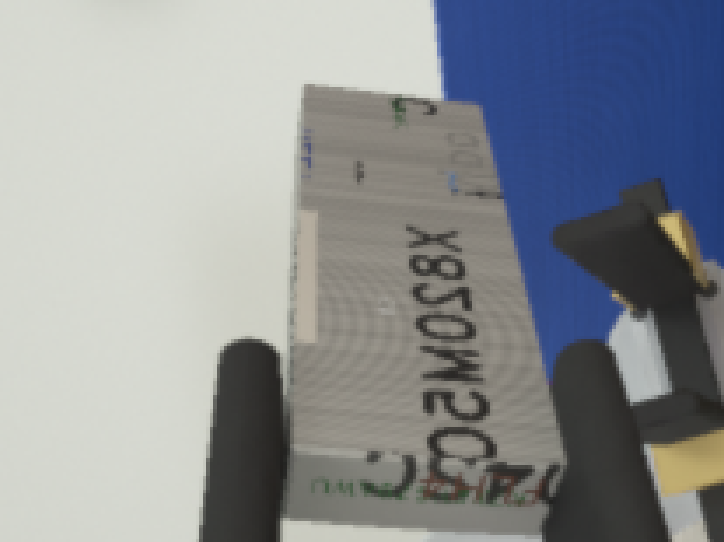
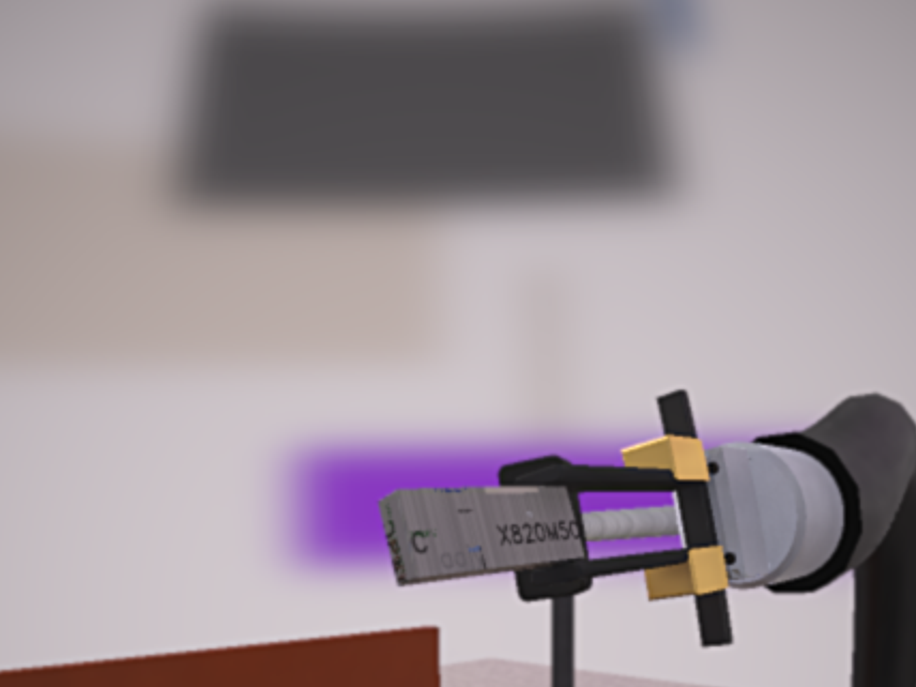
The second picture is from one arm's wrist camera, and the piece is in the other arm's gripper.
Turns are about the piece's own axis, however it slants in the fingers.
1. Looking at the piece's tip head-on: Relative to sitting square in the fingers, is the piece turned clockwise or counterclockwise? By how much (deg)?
7° counterclockwise
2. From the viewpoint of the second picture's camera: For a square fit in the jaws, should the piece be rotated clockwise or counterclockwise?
Clockwise
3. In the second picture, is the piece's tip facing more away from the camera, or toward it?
Toward
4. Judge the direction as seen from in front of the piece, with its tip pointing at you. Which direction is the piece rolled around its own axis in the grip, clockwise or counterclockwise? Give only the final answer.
Counterclockwise
